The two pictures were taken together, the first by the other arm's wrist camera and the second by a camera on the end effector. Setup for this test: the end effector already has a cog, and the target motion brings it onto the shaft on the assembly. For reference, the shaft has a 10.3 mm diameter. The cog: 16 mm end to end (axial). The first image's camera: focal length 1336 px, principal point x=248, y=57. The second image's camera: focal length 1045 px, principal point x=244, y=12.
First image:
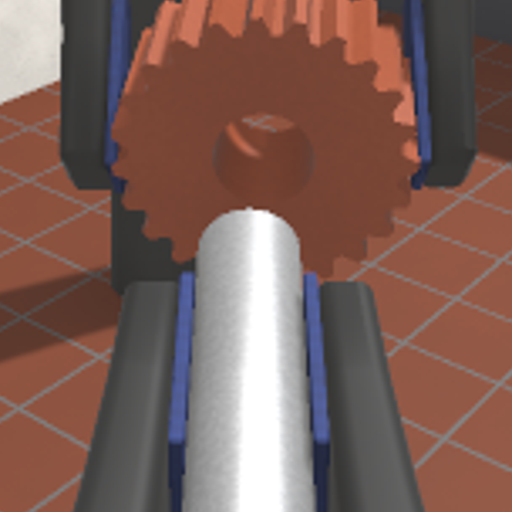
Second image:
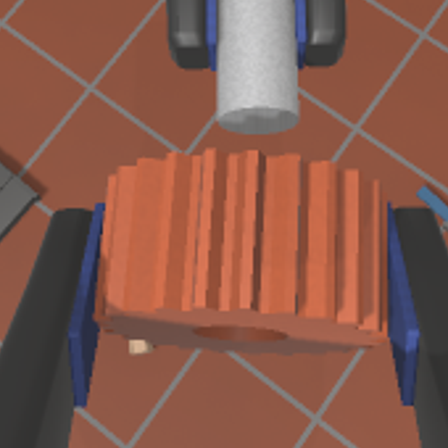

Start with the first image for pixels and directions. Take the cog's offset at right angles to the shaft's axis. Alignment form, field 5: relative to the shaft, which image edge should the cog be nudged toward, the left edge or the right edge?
Left edge
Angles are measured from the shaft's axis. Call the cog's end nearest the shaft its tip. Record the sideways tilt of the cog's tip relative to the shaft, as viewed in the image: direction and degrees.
Left, 4°
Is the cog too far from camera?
No
